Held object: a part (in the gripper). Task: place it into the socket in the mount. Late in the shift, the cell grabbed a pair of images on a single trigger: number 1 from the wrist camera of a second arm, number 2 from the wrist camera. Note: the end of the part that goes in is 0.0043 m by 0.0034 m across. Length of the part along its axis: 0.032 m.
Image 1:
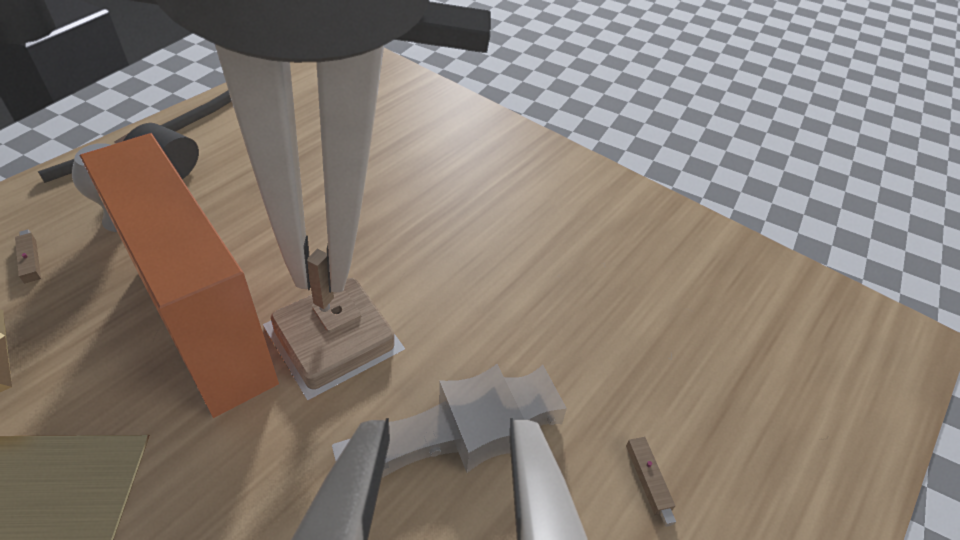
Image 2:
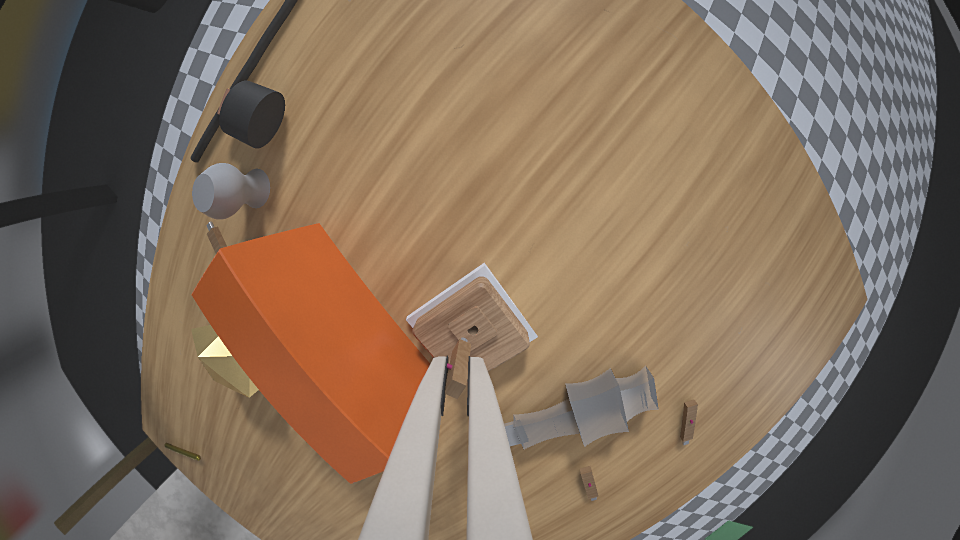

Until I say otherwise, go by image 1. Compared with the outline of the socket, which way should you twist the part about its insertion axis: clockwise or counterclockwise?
Twist it clockwise.
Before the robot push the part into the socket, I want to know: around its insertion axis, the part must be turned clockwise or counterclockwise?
Clockwise
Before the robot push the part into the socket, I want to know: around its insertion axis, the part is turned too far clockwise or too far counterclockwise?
Too far counterclockwise
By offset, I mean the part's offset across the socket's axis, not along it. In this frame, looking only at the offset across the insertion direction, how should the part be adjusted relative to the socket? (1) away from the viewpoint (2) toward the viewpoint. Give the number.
1
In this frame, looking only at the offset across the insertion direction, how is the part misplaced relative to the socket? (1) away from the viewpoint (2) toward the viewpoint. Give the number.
2
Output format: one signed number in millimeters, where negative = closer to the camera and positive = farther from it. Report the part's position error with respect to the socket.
-1.8
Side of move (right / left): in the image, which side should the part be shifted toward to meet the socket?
Right
